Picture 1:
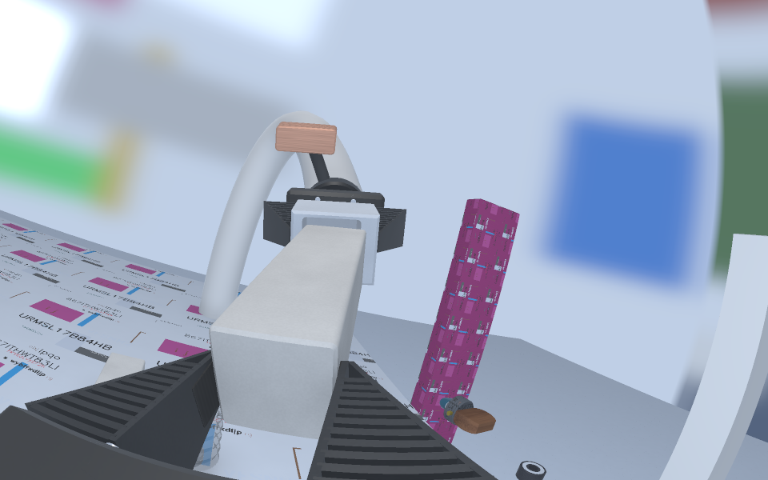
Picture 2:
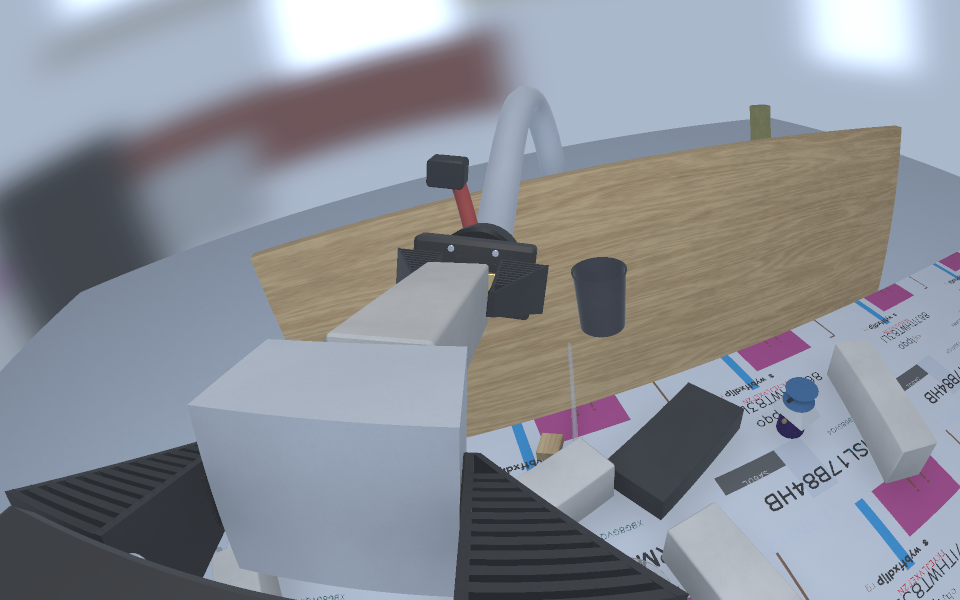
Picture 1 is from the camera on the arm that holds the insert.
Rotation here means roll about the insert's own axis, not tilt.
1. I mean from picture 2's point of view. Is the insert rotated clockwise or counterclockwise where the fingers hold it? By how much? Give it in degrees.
Counterclockwise, 4°
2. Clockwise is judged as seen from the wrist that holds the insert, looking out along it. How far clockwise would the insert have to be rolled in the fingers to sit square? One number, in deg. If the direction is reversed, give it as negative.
-4
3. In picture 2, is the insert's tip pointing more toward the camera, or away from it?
Toward
